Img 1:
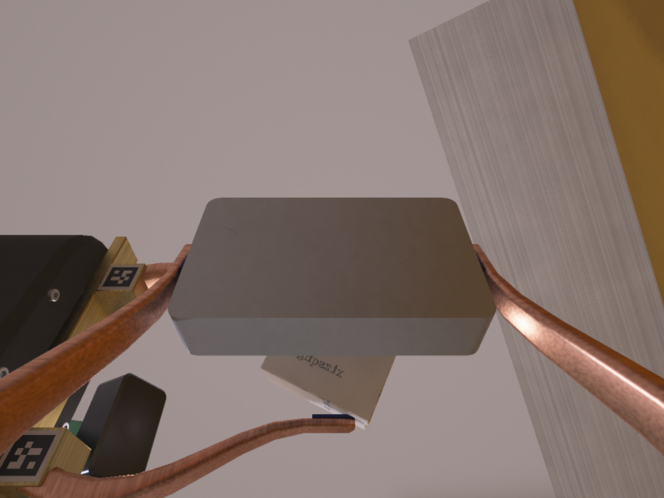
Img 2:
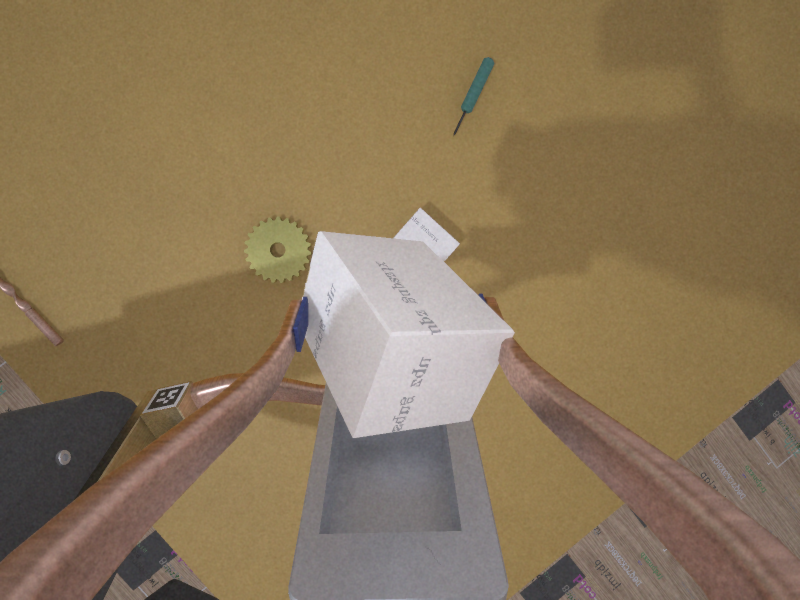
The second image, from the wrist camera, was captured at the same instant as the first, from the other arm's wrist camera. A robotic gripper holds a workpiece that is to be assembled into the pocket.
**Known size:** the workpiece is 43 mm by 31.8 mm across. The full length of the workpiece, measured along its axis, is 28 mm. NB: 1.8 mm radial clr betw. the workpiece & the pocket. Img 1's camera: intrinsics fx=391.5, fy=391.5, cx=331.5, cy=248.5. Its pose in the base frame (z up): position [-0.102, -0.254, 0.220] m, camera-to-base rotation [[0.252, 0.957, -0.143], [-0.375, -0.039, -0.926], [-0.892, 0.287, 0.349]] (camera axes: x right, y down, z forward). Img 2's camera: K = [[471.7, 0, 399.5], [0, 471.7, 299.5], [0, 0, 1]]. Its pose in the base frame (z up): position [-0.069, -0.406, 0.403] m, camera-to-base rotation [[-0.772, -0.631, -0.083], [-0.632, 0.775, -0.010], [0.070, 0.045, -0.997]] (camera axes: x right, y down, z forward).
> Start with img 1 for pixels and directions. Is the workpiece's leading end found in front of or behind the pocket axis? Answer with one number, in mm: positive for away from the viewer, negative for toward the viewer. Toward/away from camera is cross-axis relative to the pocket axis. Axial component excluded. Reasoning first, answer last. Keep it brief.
Img 1: leading end at [332, 353], pocket at [326, 292]
Img 2: leading end at [377, 368], pocket at [390, 458]
Let g be the gap along the axis, d the offset away from img 1's camera, and s the offset to the right in img 1
s ≈ 1.7 mm
In img 1 it looks 22.4 mm out along the axis: 0.64 g - 0.76 d + 0.01 s = 22.4
In img 2 it looks -2.8 mm across the axis (right is positive): 1.0 d + 0.03 s = -2.8
Solving: g = 31.6 mm, d = -2.9 mm
=> -2.9
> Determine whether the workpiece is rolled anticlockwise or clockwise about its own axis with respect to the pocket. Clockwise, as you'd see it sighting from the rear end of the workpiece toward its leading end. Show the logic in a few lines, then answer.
Across its leading end, its midline runs from [282, 329] to [385, 378]
Matched to the pocket, that would run from [275, 353] to [389, 353]
So it's rolled about 26° anticlockwise
=> anticlockwise
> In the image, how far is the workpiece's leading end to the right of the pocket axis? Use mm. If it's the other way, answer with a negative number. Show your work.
Leading end at [332, 353], pocket at [326, 292]
Gap along the axis ≈ 31.4 mm
Pushed straight in, it lands at [332, 299]
Its miss has a component of 5.4 px to the right
Scale that way ≈ 3.17 px/mm
Offset = 5.4 / 3.17 = 1.7 mm
=> 1.7
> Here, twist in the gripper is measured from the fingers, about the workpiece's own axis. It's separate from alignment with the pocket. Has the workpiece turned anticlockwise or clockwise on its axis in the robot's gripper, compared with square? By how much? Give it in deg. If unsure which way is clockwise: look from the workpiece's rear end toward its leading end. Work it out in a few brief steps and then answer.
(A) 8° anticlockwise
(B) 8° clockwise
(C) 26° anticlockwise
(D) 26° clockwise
Across its leading end, its midline runs from [282, 329] to [385, 378]
Square in the fingers, that would run from [275, 353] to [389, 353]
So it's rolled about 26° anticlockwise
=> C
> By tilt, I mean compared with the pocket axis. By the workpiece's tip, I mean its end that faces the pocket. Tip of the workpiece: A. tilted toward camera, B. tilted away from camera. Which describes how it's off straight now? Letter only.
A
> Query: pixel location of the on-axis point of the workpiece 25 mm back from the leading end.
[332, 367]
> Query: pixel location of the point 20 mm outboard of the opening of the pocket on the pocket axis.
[327, 329]
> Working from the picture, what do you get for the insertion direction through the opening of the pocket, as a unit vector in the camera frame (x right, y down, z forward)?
[0.00, -0.72, -0.69]
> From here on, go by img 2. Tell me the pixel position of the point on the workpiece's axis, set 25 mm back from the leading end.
[407, 287]
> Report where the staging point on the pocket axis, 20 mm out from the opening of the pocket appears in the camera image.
[389, 406]
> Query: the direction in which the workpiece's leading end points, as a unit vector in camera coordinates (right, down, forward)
[-0.30, 0.84, 0.46]
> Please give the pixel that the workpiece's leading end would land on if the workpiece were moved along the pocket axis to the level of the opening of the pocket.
[380, 454]
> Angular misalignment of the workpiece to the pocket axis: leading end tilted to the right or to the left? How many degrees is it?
left, 18°
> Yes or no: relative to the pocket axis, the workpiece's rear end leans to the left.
no
